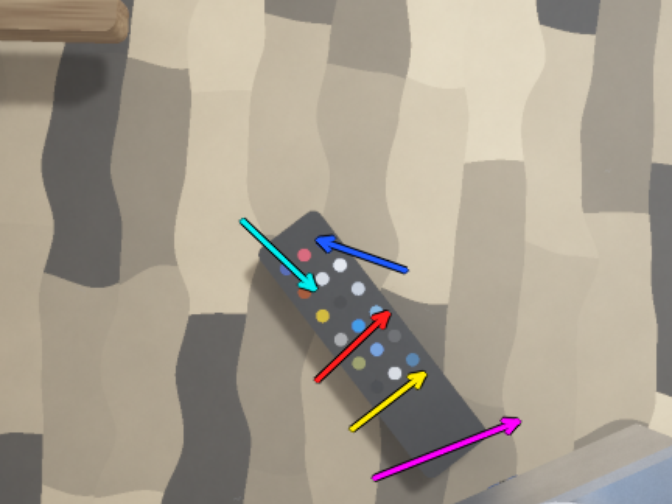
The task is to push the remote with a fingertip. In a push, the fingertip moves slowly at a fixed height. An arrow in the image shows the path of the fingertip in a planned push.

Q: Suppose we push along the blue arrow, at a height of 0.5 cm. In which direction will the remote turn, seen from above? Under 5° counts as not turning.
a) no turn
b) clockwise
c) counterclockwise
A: c
